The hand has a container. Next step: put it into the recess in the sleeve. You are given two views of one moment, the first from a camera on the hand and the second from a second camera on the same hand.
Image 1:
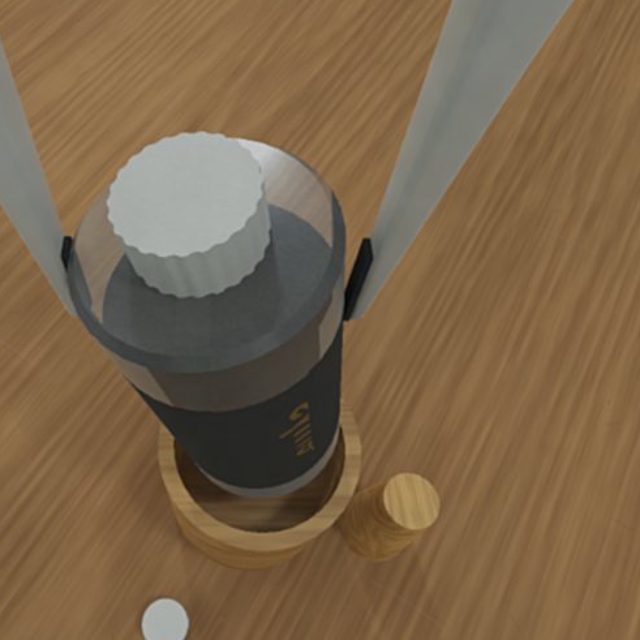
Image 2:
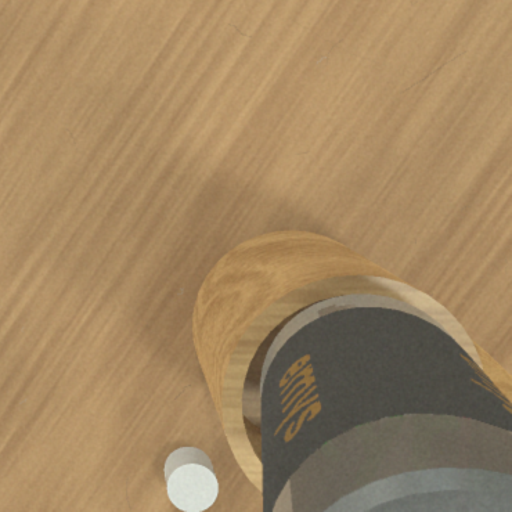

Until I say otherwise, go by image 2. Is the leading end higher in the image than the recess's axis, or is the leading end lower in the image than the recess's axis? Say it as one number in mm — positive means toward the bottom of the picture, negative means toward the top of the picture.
-5.7

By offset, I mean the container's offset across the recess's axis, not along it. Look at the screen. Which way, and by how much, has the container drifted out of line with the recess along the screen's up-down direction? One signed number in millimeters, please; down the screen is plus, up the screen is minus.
-5.7 mm

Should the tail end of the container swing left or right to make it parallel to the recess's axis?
Right

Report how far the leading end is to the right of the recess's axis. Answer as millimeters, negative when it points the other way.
0.5
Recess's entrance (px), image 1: (259, 443)
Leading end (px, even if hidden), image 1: (261, 421)
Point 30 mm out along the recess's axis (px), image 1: (266, 413)
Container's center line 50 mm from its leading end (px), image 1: (240, 359)
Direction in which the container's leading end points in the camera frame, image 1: [0.19, 0.45, 0.87]
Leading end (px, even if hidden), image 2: (363, 390)
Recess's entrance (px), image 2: (353, 403)
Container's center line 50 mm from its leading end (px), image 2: (398, 479)
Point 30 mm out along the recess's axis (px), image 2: (394, 453)
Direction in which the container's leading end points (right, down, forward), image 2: [0.23, -0.08, 0.97]
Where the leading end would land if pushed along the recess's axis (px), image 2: (355, 382)
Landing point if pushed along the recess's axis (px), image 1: (259, 427)

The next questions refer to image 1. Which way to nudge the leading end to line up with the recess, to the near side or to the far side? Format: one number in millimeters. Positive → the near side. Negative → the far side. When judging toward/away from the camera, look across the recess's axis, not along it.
5.6

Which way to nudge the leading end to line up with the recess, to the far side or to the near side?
Near side
